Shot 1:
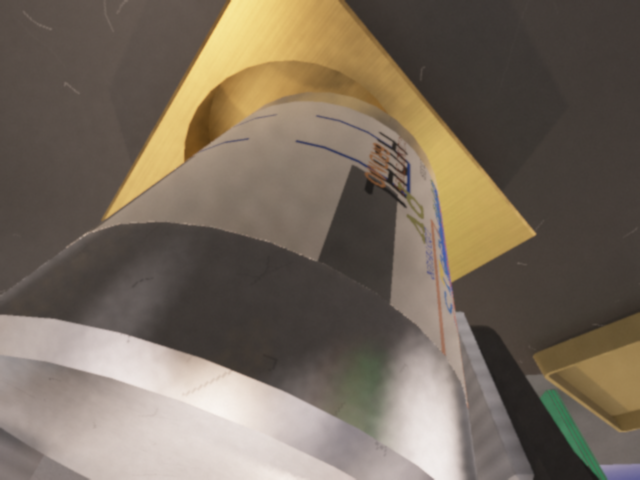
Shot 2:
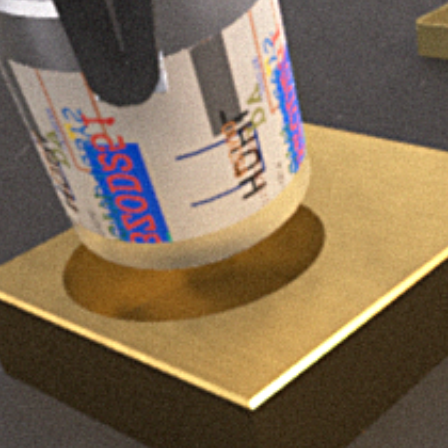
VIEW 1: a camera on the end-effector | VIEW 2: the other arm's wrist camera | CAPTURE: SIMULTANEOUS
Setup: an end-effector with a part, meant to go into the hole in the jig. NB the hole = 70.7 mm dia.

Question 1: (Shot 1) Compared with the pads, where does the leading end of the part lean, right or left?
Right
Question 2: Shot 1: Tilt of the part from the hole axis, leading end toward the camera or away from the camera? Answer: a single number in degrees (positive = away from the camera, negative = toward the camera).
1
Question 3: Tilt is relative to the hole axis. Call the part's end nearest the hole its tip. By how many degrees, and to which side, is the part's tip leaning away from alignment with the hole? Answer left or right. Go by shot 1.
14 degrees, right
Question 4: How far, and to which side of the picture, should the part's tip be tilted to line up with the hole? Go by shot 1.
14° to the left
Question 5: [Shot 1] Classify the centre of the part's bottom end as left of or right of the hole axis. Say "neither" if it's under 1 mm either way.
Right
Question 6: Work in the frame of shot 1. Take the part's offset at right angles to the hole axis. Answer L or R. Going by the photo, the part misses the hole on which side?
R
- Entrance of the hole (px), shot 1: [294, 181]
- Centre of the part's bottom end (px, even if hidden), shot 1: [323, 206]
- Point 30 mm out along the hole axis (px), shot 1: [287, 240]
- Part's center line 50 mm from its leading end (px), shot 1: [262, 350]
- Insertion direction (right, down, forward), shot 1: [0.01, -0.64, 0.76]
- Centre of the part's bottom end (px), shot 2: [192, 191]
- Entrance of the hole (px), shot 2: [195, 249]
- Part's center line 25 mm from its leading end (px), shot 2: [167, 112]
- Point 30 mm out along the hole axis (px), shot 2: [170, 144]
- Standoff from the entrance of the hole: 13 mm
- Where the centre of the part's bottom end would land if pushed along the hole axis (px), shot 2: [202, 232]
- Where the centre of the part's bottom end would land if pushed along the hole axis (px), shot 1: [322, 185]
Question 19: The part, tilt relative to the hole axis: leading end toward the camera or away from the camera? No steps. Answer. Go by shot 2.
Away
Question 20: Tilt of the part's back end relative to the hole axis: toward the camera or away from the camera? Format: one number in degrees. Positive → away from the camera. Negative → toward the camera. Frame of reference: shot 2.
-13
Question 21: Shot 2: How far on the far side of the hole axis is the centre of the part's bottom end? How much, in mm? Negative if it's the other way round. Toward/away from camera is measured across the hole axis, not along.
9
